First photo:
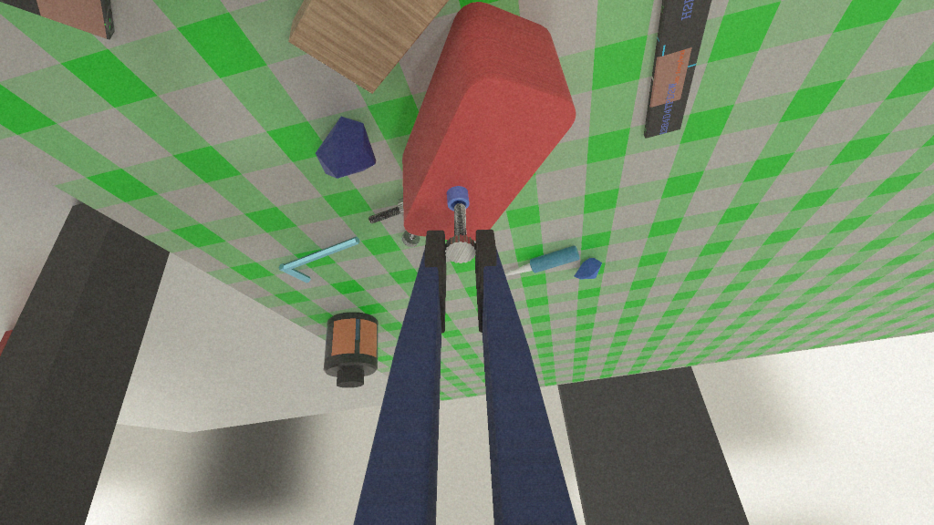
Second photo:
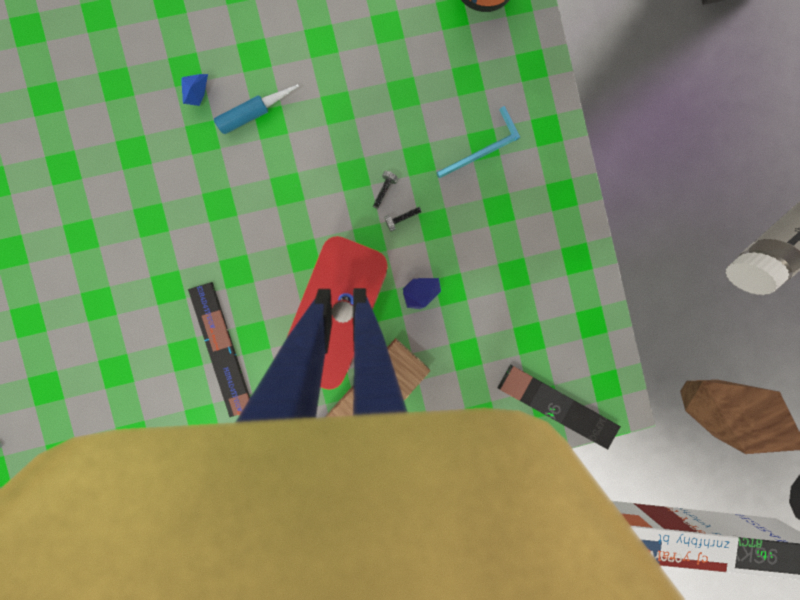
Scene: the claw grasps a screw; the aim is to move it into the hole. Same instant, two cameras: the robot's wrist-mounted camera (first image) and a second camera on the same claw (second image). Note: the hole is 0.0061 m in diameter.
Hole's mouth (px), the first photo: (458, 205)
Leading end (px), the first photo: (459, 207)
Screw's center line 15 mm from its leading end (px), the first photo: (460, 231)
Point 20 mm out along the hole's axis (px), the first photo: (462, 245)
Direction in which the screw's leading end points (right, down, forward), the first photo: [-0.02, -0.74, 0.68]
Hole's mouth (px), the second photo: (345, 300)
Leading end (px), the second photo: (344, 299)
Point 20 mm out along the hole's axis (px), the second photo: (341, 301)
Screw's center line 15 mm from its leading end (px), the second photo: (343, 306)
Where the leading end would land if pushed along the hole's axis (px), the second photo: (344, 299)
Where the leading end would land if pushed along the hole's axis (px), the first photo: (459, 206)
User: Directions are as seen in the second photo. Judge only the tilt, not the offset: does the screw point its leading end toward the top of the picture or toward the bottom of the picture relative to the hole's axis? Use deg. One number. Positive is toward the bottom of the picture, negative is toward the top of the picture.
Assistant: -13
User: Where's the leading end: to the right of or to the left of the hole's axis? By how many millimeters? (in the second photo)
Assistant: 0 mm
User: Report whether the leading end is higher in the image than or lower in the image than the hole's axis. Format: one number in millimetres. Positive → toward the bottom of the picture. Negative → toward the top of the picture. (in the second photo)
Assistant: -1
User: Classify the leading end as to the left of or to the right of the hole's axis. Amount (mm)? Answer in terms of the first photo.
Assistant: 0 mm
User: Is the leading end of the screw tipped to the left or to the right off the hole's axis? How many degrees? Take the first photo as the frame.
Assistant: 3° right
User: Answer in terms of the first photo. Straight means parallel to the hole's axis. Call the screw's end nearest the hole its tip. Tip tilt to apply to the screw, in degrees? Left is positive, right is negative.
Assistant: +3°
